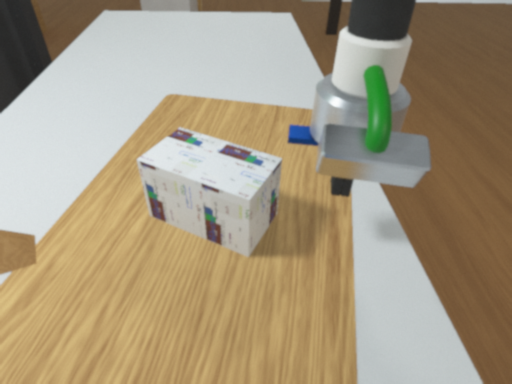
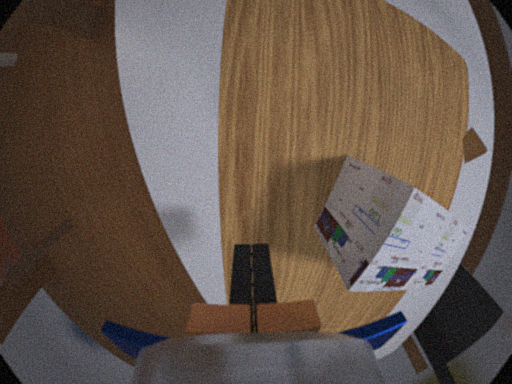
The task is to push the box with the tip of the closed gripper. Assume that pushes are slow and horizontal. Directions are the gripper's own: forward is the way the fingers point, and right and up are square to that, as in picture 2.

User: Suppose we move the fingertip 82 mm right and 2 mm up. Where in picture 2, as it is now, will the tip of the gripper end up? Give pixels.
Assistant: (380, 242)

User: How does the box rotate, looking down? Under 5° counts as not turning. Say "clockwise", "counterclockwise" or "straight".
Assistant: straight
